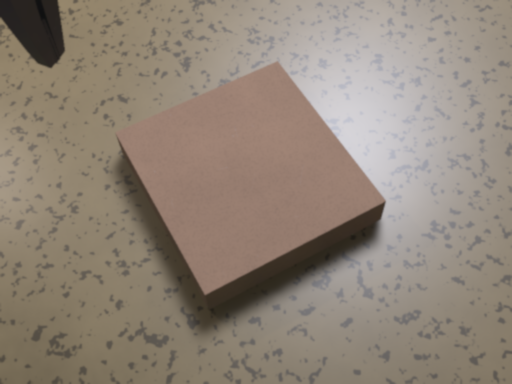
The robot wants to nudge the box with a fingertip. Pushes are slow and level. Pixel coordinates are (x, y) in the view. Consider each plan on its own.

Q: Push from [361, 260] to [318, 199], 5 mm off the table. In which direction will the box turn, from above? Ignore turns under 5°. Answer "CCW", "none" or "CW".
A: CCW

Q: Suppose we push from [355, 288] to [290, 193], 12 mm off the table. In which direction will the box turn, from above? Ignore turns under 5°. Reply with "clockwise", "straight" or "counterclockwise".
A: counterclockwise

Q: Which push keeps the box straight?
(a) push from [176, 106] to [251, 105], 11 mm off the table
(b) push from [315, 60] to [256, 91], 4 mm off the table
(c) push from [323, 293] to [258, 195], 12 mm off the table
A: (c)

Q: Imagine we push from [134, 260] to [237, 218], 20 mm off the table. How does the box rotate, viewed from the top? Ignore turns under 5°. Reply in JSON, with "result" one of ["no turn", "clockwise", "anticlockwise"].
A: {"result": "anticlockwise"}
